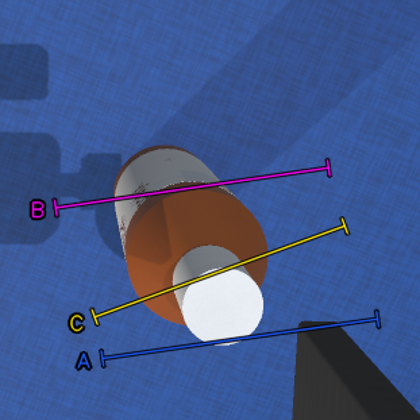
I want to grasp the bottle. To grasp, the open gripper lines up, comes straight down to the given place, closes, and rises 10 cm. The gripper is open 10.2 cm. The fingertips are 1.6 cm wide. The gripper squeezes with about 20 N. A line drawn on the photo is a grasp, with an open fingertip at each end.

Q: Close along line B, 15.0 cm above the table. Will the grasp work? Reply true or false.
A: false
